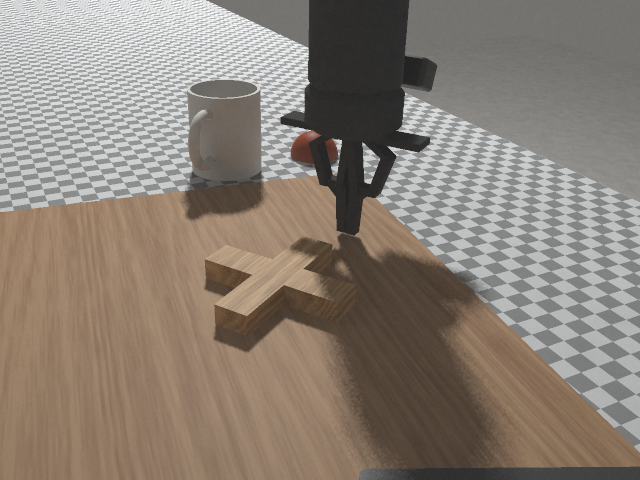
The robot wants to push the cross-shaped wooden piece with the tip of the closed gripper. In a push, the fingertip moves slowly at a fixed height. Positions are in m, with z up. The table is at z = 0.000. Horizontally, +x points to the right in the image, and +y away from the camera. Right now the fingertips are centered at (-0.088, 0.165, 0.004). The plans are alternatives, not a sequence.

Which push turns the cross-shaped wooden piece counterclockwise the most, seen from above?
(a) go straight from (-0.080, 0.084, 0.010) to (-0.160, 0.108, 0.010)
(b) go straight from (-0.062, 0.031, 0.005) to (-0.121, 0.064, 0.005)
(a)

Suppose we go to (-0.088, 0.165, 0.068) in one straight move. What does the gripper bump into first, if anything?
Nothing

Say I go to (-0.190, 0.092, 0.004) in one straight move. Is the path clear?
No.

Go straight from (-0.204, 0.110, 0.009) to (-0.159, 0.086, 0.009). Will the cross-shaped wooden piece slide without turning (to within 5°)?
Yes.

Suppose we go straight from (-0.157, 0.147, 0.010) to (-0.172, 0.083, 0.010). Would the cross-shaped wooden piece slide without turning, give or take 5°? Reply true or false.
false

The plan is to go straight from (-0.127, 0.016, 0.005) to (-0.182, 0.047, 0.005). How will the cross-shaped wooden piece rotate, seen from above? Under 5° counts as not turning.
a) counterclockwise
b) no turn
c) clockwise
c

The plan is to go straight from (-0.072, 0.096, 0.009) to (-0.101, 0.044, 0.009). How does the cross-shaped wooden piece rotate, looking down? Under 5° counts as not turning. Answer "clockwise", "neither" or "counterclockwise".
clockwise

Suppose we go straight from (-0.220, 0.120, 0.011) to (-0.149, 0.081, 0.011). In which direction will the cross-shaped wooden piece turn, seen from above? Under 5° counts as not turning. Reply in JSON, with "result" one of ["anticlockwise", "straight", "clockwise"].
{"result": "straight"}

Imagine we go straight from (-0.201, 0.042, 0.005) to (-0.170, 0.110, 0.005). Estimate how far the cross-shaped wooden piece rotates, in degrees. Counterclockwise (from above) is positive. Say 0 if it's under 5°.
-29

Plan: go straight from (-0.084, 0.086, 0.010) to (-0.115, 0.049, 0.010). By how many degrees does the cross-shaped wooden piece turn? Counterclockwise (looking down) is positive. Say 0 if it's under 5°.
-24

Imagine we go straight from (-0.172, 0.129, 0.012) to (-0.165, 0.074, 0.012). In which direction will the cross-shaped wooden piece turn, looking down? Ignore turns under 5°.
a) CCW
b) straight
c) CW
a

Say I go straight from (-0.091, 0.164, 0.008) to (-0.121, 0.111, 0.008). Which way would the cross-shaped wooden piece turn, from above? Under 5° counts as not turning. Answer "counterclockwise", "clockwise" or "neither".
neither

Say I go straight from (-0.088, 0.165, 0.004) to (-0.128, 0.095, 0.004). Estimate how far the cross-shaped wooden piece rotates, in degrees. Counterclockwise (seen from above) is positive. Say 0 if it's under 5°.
0

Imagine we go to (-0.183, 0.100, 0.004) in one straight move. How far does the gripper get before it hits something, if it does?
About 0.048 m

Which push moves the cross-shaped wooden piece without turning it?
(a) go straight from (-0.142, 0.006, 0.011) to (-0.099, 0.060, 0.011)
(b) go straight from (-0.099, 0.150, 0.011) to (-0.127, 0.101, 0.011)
(b)

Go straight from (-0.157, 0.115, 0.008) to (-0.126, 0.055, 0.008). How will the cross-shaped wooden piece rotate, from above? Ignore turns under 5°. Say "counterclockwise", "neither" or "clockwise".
clockwise

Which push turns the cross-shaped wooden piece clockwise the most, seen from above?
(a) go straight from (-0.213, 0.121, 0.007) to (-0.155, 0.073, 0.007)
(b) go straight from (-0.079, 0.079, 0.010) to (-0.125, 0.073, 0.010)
(b)

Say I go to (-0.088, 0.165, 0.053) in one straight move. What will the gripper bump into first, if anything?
Nothing
